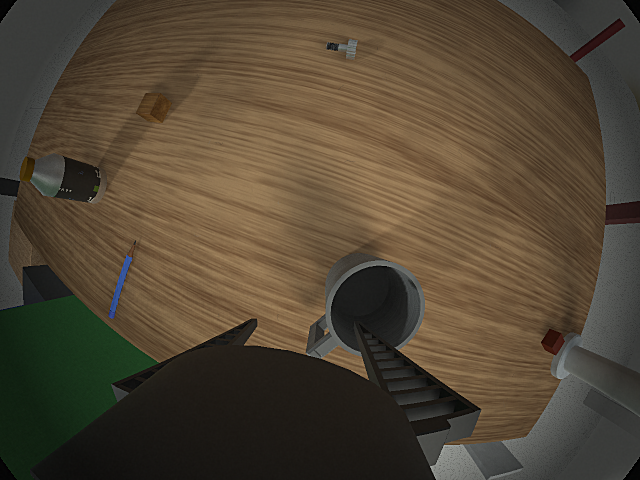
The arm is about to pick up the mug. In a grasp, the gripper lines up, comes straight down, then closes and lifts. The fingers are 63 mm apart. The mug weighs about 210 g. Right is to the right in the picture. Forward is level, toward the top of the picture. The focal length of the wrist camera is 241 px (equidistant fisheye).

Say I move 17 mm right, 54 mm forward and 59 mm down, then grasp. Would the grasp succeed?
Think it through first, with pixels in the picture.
Open fingertips: [293, 240] and [366, 241]
Their height above the table: 47 mm
Way in: clear.
Between the pads: nothing. They close 10 mm to the side of it.
Answer: No
